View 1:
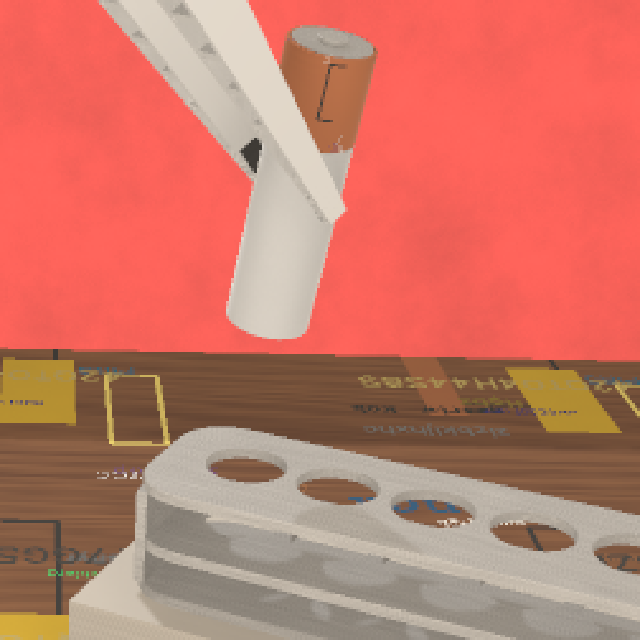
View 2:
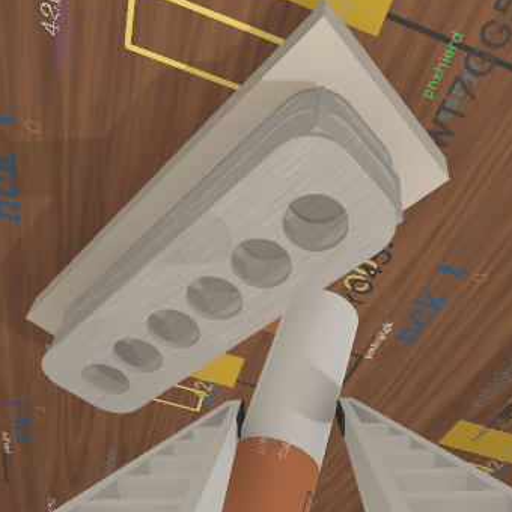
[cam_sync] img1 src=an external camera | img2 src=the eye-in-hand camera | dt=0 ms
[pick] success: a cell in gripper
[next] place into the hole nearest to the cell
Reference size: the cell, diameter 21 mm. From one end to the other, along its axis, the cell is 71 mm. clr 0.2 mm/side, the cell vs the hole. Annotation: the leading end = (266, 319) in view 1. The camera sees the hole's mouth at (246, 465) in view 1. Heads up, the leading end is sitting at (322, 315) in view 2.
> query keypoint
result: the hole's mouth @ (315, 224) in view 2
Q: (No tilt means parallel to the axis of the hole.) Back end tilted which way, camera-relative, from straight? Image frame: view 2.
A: Away from the camera.
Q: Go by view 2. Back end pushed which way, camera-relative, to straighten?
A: Toward the camera.
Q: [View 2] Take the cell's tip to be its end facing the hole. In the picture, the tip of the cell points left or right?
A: right
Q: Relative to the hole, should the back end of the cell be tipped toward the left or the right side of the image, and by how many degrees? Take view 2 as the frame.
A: Toward the right side, 10 degrees
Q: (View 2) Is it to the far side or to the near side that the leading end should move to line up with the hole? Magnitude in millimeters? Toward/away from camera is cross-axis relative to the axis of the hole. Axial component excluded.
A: near side, 4 mm
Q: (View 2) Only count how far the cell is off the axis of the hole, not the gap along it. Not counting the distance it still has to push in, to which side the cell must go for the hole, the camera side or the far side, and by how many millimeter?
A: To the camera side, 4 mm.
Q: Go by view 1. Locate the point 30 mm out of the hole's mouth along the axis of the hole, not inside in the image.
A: (255, 355)
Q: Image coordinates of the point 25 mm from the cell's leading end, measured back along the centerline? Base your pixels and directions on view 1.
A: (288, 227)
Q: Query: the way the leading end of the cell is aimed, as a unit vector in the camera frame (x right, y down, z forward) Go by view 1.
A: [-0.16, 0.78, 0.61]
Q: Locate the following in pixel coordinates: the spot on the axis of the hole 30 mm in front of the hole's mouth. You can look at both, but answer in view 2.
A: (309, 285)
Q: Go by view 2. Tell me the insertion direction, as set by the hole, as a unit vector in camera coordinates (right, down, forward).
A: [0.09, -0.77, 0.63]
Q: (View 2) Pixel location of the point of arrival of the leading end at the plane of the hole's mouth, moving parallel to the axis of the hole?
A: (327, 236)
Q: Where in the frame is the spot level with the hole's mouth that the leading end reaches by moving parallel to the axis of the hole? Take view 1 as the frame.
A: (255, 456)
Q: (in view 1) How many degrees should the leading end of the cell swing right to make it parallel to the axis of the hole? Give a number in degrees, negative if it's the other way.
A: 8
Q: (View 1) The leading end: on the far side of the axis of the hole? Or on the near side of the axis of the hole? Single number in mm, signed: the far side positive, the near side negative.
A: 6
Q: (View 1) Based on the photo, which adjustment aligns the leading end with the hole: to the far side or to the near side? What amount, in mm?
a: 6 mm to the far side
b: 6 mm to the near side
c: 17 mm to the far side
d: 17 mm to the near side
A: b
